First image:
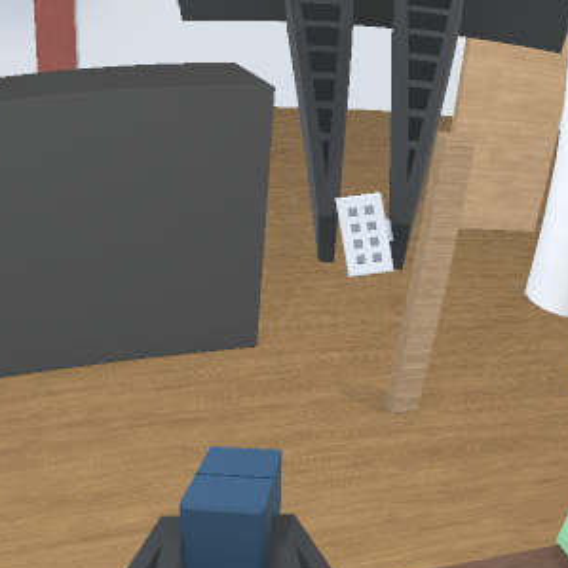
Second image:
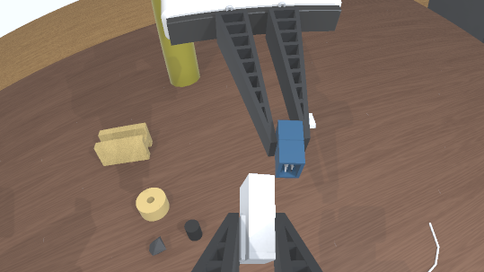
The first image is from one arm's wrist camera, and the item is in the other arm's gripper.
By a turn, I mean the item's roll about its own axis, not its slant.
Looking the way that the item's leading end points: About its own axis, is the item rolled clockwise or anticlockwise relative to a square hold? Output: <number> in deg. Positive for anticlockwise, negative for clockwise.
-14
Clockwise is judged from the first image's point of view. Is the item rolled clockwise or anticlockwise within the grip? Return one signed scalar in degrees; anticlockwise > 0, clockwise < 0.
14
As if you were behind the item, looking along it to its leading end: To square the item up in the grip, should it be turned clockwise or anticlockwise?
Anticlockwise
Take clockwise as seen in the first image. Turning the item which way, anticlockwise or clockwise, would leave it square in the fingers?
Clockwise
